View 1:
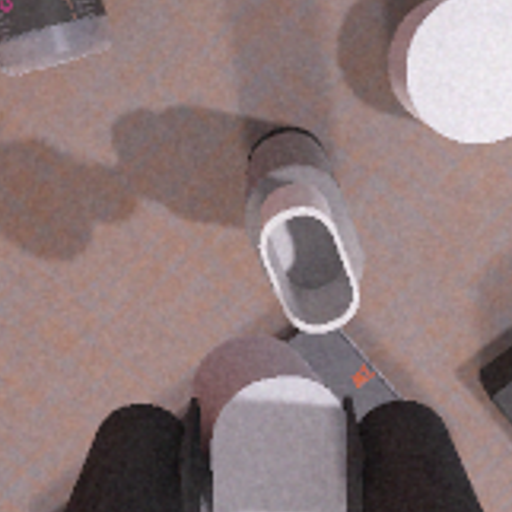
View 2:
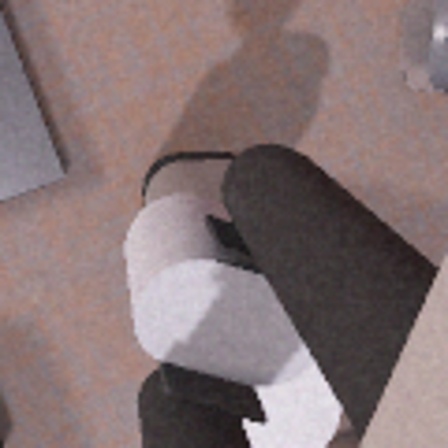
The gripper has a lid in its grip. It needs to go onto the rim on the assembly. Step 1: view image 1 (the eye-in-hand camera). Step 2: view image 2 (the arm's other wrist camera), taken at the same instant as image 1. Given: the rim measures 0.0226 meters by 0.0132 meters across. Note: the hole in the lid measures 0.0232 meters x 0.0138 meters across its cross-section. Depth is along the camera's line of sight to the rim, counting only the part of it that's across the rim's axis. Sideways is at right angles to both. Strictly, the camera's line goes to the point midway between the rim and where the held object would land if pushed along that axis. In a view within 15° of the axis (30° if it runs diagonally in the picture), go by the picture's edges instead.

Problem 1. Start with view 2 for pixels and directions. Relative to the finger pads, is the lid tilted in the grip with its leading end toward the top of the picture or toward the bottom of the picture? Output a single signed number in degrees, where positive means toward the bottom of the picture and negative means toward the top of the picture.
-11.9
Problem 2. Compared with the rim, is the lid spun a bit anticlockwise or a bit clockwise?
clockwise
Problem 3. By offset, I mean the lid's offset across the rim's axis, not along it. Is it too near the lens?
Yes
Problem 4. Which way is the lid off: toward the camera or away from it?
Toward the camera, 17 mm.
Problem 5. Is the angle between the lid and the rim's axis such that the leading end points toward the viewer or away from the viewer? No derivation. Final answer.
toward
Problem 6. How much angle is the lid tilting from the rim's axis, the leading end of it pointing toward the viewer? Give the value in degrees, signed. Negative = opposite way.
12.4
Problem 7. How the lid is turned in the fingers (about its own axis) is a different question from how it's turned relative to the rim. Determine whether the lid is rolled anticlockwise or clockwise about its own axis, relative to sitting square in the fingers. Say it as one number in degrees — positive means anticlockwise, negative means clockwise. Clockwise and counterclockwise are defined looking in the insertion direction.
0.6
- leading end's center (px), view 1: (251, 423)
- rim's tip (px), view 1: (309, 271)
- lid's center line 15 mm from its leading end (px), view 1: (273, 465)
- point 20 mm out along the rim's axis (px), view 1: (316, 310)
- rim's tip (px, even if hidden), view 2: (250, 287)
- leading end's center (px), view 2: (211, 253)
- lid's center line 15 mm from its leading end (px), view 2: (226, 306)
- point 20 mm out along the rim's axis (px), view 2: (270, 325)
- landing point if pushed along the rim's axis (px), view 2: (192, 211)
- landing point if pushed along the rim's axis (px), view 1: (253, 353)
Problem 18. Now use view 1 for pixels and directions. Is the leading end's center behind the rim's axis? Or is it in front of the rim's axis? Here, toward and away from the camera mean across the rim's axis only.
behind
